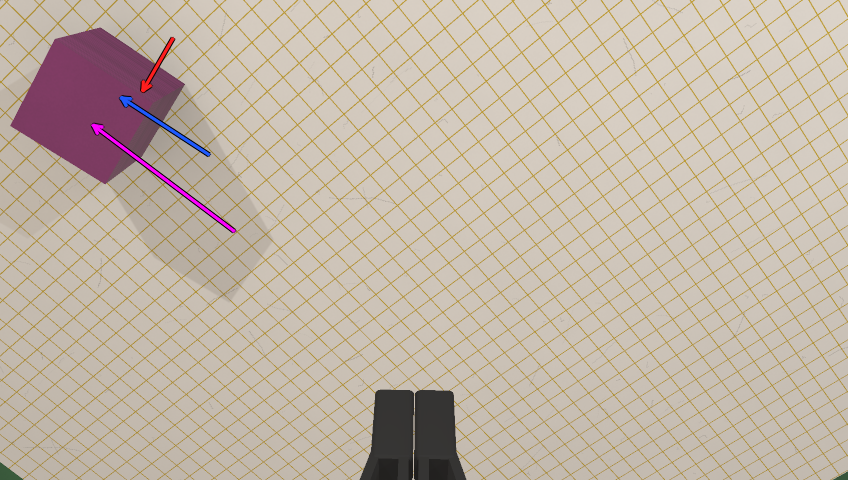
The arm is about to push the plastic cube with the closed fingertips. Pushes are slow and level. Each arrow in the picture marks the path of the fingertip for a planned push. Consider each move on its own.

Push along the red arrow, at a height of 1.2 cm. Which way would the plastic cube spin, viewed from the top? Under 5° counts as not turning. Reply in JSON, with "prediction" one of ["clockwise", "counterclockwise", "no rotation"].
{"prediction": "clockwise"}

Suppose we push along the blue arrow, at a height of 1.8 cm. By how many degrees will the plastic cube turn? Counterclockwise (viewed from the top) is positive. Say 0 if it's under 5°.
16

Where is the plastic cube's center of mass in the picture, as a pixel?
(102, 103)
